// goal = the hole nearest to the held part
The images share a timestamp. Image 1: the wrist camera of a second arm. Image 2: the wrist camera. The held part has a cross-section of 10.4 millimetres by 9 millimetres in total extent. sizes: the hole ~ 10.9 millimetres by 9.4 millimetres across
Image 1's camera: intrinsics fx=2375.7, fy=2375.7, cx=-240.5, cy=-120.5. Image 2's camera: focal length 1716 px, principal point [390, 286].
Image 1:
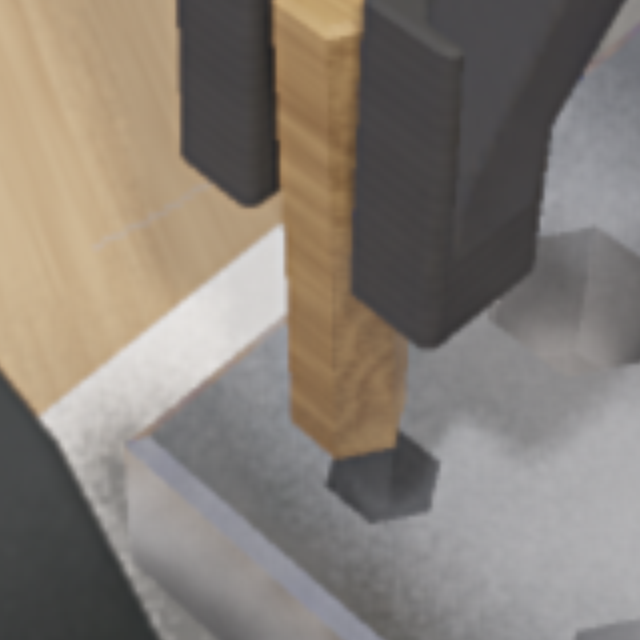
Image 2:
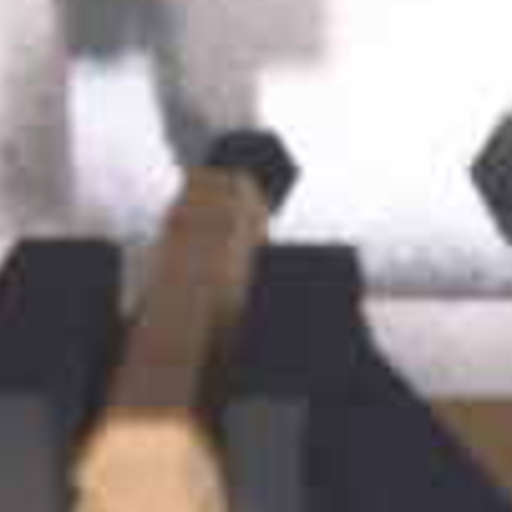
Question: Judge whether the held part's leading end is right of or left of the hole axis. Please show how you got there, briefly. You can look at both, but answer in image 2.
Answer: Tip at [217, 212], hole at [250, 172]
Gap along the axis ≈ 8.6 mm
Pushed straight in, it lands at [223, 191]
Its miss has a component of 27.1 px left
Scale that way ≈ 9.99 px/mm
Offset = 27.1 / 9.99 = 2.7 mm
=> Left
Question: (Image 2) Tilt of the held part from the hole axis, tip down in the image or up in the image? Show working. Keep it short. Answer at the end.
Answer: Tip at [217, 212]
50 mm back along its center line: [161, 429]
If it were straight, that would be at [164, 400]
The difference has a component of 29.9 px down in the image
At about 13.59 px/mm, that's 29.9 / 13.59 = 2.2 mm
Its rear end leans asin(2.2 / 50) = 3° that way, so its tip points up in the image
=> Up
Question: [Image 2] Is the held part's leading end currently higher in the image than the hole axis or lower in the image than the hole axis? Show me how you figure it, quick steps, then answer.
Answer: Tip at [217, 212], hole at [250, 172]
Gap along the axis ≈ 8.6 mm
Pushed straight in, it lands at [223, 191]
Its miss has a component of 18.0 px down in the image
Scale that way ≈ 9.61 px/mm
Offset = 18.0 / 9.61 = 1.9 mm
=> Lower
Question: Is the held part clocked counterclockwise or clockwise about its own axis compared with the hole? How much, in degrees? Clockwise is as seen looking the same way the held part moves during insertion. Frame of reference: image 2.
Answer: 1° clockwise
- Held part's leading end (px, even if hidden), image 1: [348, 414]
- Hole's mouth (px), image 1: [382, 474]
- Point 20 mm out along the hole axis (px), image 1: [391, 345]
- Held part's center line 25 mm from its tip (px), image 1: [346, 247]
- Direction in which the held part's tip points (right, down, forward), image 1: [0.18, 0.70, 0.69]
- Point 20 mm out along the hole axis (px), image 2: [238, 224]
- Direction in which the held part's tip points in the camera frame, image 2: [-0.02, -0.34, 0.94]
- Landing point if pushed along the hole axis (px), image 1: [346, 467]
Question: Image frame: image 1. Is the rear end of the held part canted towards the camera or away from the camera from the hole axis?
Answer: Towards
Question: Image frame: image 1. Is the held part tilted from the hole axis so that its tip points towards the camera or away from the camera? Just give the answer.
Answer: Away
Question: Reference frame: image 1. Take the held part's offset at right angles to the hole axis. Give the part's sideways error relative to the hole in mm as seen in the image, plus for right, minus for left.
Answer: -3.3 mm
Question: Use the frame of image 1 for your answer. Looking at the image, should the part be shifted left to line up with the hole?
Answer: No
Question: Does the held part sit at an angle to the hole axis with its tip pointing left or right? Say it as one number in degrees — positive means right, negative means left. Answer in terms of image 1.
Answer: 2
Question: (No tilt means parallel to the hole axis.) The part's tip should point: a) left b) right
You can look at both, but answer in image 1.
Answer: a
